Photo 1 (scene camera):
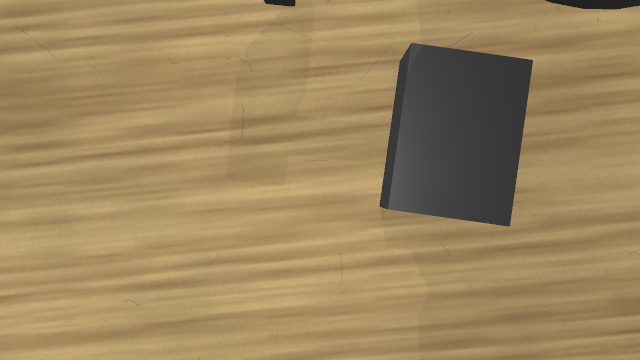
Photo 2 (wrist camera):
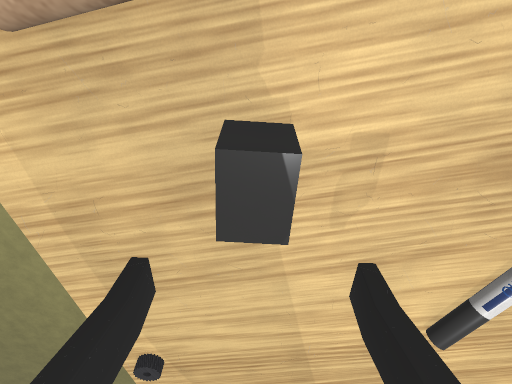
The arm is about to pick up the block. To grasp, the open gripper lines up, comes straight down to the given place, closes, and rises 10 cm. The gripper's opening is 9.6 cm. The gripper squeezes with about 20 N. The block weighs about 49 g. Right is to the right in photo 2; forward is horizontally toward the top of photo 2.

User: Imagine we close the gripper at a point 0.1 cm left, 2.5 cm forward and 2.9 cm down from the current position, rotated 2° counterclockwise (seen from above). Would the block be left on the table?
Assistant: No
